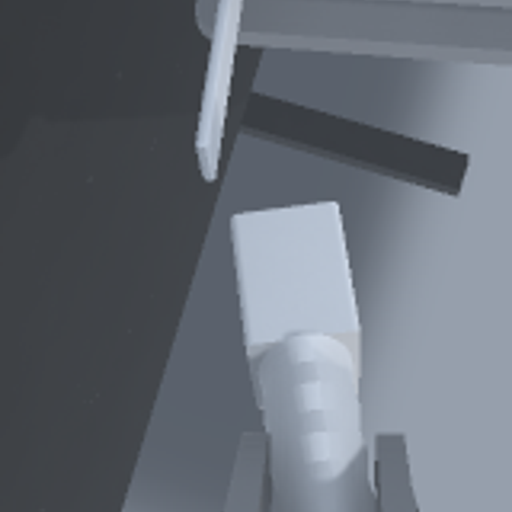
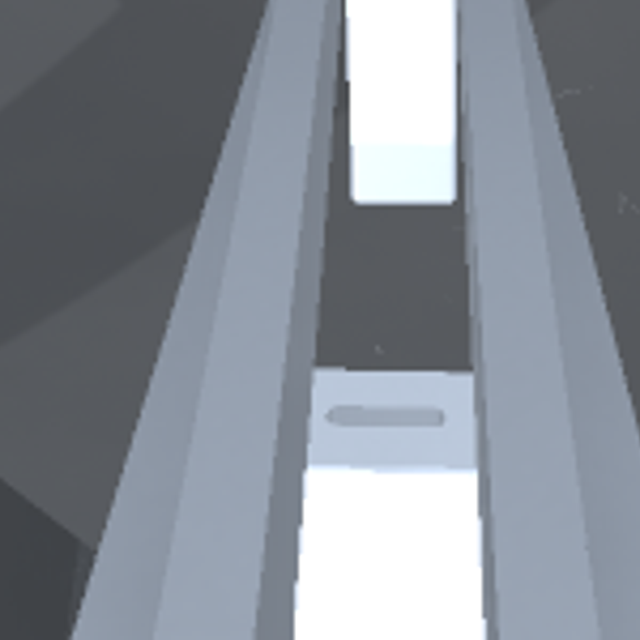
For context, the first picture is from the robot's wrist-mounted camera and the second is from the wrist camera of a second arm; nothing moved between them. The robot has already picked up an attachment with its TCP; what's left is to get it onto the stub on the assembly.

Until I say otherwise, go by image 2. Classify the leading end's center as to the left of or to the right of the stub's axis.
left

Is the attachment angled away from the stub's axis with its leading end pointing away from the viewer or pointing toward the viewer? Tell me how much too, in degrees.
13.3 degrees away

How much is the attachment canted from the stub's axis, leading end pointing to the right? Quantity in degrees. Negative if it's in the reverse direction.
1.5

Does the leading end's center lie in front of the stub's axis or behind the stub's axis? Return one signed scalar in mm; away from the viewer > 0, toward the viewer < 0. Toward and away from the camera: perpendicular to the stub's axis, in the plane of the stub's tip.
-12.3

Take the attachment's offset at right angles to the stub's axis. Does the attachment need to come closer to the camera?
No.

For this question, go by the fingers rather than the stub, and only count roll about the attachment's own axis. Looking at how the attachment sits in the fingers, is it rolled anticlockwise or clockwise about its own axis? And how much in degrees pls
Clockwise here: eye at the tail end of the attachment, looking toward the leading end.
0.0 degrees

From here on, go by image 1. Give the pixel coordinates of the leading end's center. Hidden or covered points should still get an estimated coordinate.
(287, 247)

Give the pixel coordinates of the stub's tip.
(205, 164)

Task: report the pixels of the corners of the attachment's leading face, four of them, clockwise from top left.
(229, 213), (338, 198), (338, 277), (243, 290)

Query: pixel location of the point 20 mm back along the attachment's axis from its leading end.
(309, 394)

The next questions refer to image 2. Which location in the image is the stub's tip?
(404, 199)

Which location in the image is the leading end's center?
(386, 416)

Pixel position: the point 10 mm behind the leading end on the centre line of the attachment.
(385, 521)

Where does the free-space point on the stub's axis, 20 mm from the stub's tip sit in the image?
(407, 364)

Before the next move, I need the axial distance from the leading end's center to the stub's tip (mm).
12.4

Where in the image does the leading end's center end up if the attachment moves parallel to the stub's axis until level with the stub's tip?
(383, 306)

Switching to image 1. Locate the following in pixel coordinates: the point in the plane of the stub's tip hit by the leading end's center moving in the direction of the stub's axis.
(297, 163)

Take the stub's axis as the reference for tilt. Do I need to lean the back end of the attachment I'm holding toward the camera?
No.
